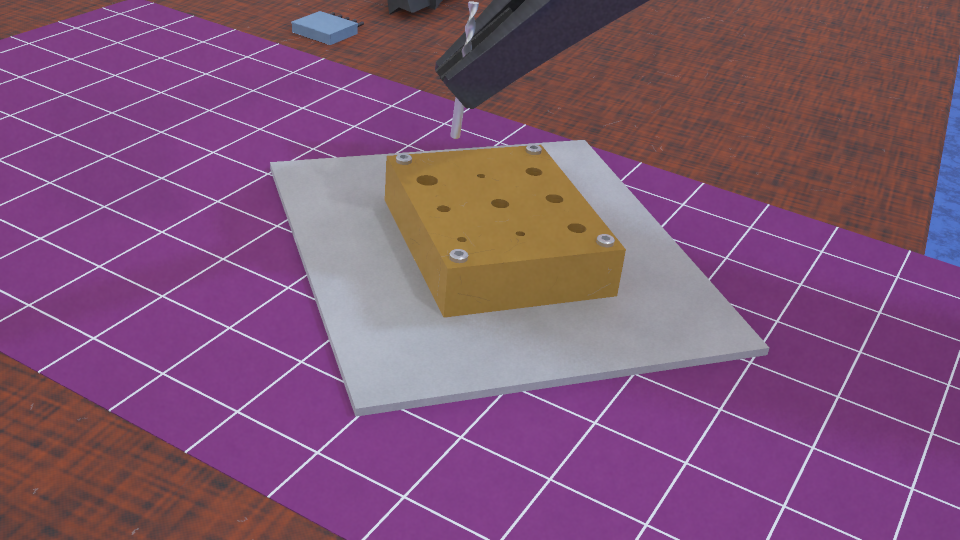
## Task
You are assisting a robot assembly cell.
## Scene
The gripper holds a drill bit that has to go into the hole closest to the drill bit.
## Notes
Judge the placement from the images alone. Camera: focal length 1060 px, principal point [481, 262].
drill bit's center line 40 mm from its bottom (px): [469, 31]
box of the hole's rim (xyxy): [437, 205, 450, 212]
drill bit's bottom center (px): [455, 136]
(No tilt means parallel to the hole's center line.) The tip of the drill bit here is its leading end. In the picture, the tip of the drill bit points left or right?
left
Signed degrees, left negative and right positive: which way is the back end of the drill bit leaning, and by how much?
+3°
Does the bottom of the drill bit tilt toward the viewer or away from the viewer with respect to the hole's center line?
away
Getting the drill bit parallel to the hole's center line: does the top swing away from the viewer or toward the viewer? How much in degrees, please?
away, 7 degrees
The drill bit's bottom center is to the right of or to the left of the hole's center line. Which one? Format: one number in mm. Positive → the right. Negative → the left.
2.0
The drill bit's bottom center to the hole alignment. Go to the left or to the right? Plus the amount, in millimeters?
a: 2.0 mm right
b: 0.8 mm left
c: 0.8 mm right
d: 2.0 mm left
d
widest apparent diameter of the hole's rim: 13 px
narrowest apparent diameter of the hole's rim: 7 px
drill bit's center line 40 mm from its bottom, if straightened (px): [464, 24]
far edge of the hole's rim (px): [444, 205]
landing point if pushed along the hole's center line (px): [449, 210]
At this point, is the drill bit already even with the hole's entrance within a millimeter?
no
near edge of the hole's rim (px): [443, 211]
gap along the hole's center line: 29.3 mm
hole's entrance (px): [443, 208]
